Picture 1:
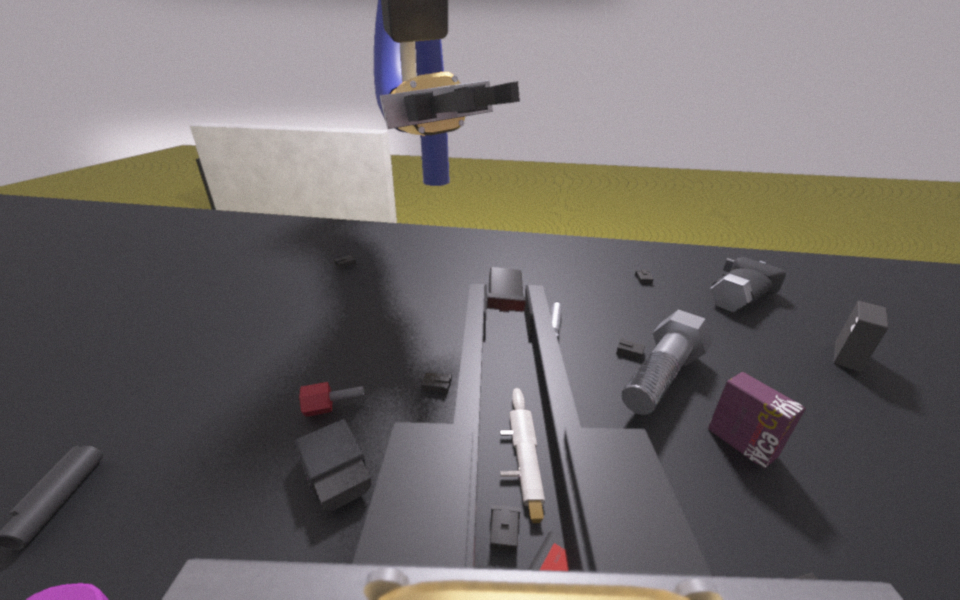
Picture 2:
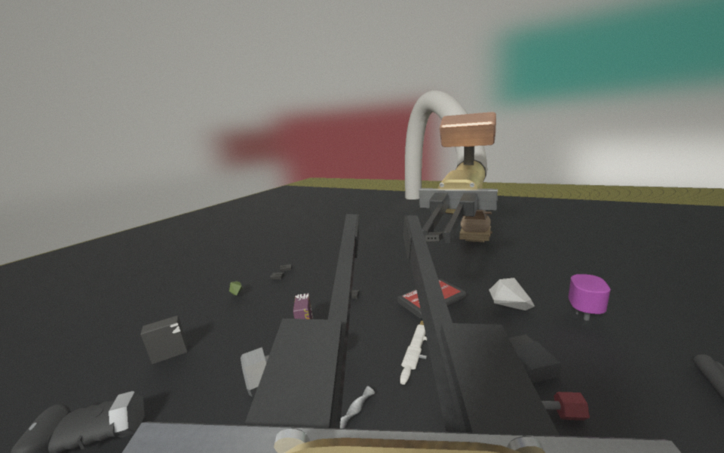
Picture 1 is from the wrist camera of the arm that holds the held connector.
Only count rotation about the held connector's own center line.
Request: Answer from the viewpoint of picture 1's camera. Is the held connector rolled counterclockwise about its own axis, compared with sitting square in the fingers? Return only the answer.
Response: no
